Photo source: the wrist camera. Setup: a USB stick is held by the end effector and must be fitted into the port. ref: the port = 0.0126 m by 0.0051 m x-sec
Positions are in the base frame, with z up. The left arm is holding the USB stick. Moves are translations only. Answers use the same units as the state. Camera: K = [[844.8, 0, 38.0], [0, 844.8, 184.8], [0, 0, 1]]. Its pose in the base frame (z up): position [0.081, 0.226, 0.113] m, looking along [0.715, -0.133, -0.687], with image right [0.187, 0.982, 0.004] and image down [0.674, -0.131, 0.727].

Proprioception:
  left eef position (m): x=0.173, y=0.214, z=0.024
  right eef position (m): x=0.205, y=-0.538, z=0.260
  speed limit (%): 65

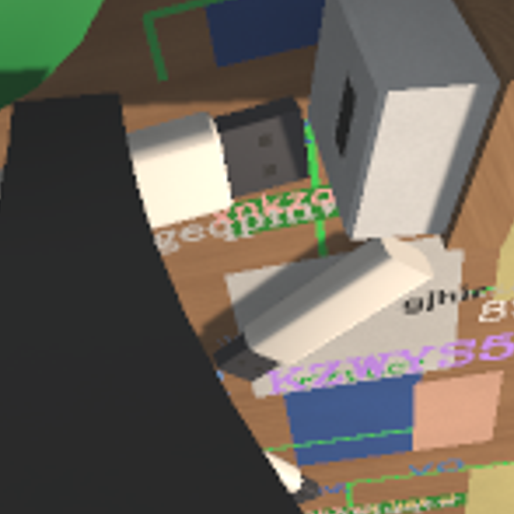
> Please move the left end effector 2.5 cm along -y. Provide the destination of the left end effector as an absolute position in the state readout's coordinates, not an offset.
x=0.173, y=0.189, z=0.024
